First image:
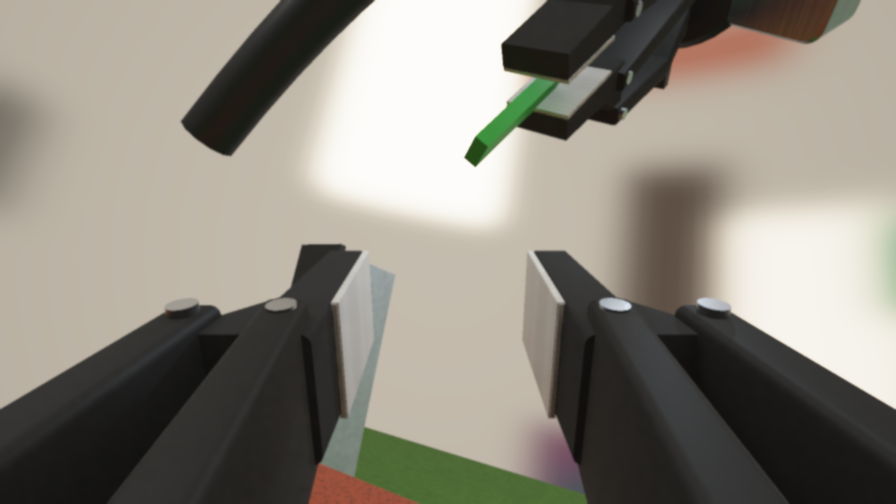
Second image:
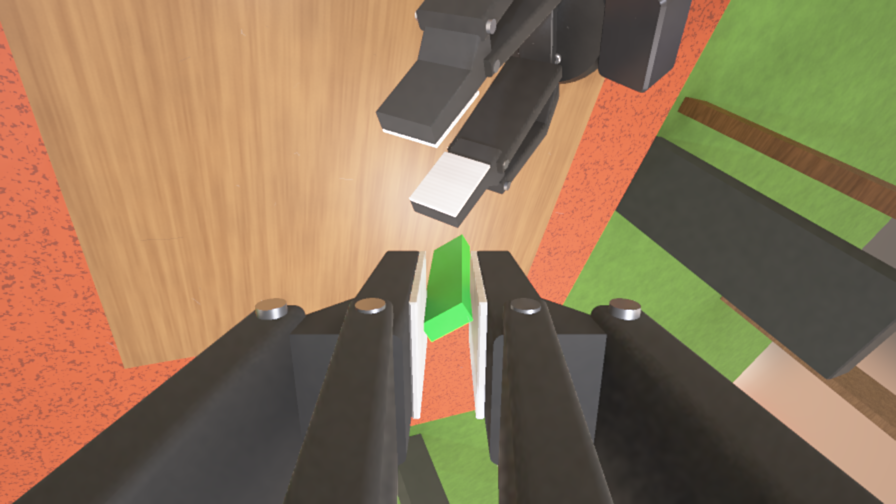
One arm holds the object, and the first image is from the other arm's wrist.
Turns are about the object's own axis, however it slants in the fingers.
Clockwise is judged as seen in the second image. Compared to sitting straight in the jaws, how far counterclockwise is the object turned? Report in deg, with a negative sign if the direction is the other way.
32
